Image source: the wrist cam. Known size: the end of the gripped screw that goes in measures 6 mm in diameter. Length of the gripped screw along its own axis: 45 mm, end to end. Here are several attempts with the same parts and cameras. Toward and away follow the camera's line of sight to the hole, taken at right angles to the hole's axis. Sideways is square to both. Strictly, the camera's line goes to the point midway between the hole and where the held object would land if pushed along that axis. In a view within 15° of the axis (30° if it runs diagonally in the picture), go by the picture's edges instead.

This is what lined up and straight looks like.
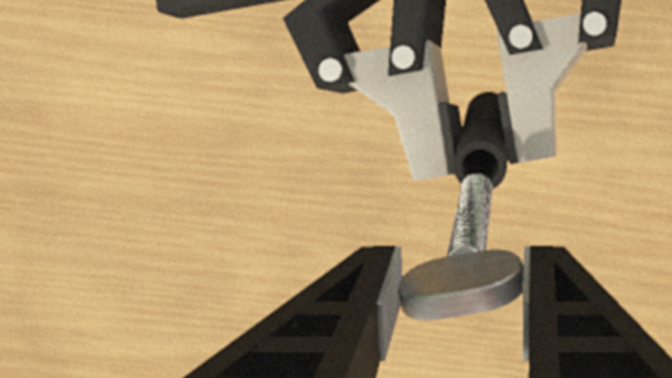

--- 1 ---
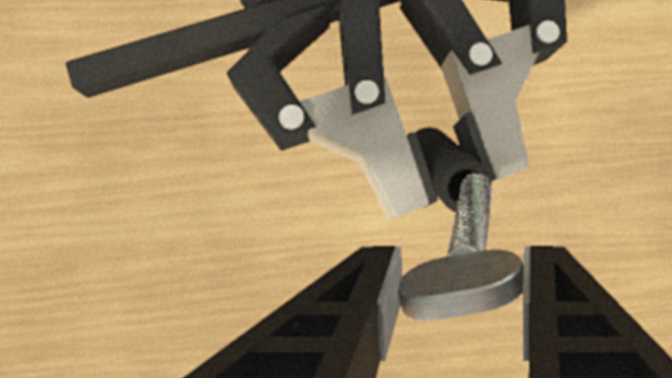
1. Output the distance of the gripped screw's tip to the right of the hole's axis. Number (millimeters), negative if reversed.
-0.4

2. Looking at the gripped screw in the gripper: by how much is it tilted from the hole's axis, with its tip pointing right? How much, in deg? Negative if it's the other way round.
18

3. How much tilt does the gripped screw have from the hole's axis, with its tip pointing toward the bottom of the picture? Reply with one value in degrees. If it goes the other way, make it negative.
-7

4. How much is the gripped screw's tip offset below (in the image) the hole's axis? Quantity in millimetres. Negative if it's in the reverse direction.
-2.3

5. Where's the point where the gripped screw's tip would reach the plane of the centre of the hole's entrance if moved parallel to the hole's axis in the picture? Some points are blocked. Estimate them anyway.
(464, 176)

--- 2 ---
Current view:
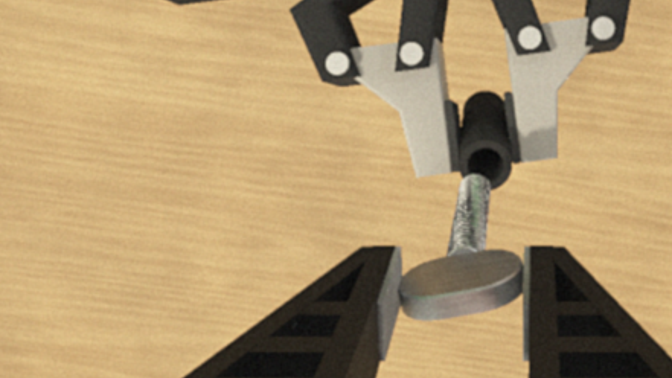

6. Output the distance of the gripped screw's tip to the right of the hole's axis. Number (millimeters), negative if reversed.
-2.0

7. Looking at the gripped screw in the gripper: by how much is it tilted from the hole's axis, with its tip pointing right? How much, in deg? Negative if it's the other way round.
2

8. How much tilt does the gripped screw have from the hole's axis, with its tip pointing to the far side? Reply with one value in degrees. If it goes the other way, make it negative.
0

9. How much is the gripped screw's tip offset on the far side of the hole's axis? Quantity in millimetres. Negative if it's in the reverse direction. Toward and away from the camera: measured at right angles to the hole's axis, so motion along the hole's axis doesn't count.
-0.2

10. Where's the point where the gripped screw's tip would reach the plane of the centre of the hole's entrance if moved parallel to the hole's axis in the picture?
(475, 164)

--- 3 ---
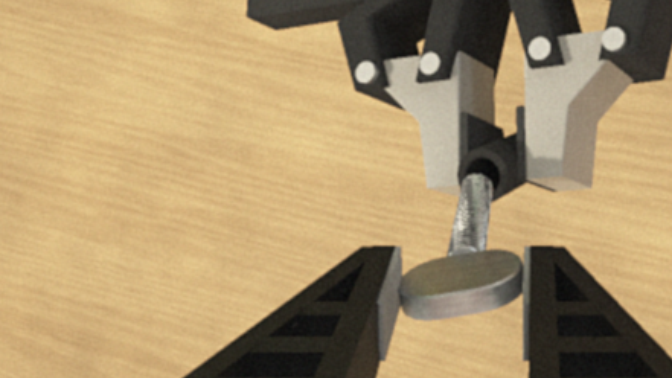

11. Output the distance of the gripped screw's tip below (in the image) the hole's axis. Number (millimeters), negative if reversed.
1.5

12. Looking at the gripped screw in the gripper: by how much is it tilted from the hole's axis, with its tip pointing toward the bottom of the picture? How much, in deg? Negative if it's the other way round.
-17

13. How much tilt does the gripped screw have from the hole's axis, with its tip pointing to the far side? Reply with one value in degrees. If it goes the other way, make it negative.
13

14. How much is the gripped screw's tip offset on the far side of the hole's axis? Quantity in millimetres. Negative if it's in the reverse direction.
-0.9

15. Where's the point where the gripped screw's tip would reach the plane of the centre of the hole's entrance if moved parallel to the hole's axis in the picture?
(489, 181)

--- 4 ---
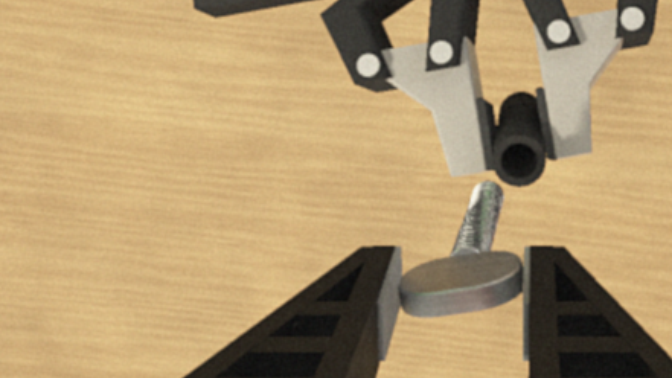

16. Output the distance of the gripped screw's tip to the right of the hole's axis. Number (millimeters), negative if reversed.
-5.2

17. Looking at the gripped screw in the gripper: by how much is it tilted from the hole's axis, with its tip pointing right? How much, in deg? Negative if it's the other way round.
3

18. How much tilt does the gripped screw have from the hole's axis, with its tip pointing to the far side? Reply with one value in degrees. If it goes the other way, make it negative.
0

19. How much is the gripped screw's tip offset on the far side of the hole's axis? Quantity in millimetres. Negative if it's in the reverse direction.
3.4

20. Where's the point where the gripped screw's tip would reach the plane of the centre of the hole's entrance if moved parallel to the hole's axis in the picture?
(491, 175)

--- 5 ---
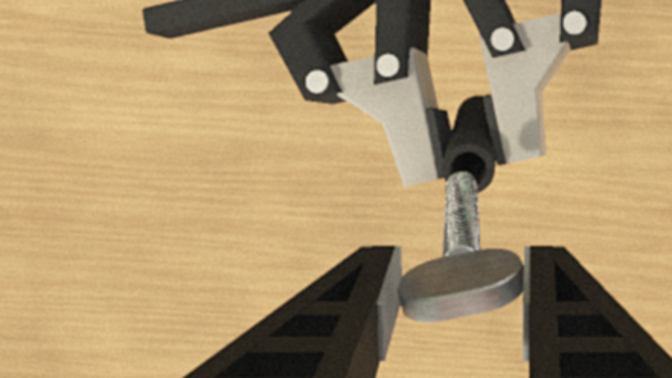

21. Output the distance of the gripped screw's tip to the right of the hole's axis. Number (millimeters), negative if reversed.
-0.7

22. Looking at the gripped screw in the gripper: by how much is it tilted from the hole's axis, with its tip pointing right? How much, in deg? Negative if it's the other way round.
-4

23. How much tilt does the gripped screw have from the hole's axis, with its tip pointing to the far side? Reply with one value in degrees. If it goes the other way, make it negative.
0

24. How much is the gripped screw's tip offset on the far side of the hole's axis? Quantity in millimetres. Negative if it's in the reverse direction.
-1.7

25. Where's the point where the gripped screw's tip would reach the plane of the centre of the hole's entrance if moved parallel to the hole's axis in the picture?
(466, 161)

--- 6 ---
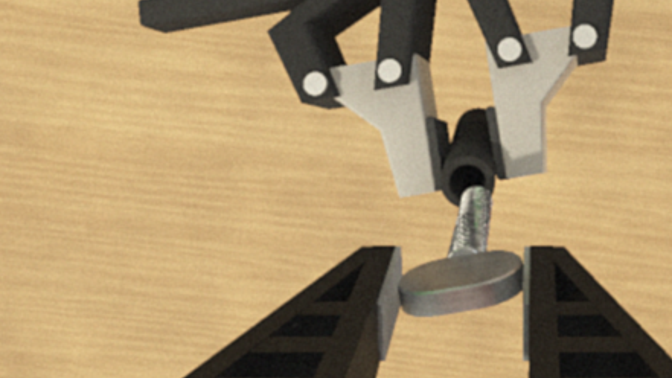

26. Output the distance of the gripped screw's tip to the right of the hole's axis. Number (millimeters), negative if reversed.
2.4

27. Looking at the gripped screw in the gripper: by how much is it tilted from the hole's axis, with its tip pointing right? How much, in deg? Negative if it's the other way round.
0

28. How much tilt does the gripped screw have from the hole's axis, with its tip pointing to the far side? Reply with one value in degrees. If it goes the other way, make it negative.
2

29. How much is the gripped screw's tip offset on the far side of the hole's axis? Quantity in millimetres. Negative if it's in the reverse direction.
0.8

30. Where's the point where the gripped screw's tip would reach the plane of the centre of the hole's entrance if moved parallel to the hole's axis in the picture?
(479, 188)

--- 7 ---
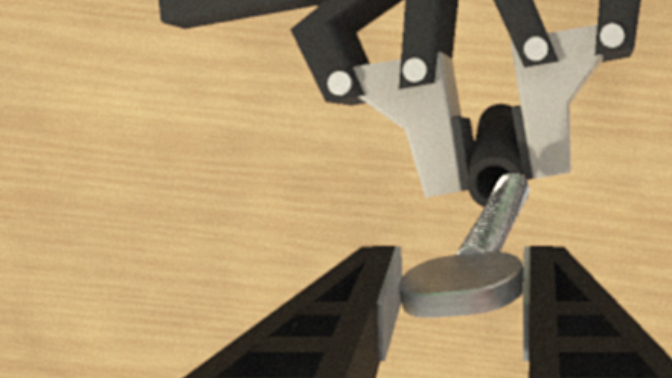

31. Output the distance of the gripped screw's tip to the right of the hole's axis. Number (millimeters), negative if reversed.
3.7

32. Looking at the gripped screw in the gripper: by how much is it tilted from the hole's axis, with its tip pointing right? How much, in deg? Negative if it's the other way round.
10

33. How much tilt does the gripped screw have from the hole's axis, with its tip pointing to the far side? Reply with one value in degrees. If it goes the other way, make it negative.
-1

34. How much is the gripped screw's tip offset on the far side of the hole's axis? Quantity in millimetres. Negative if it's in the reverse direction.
-1.8

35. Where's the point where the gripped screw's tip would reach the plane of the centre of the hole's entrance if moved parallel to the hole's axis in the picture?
(515, 176)
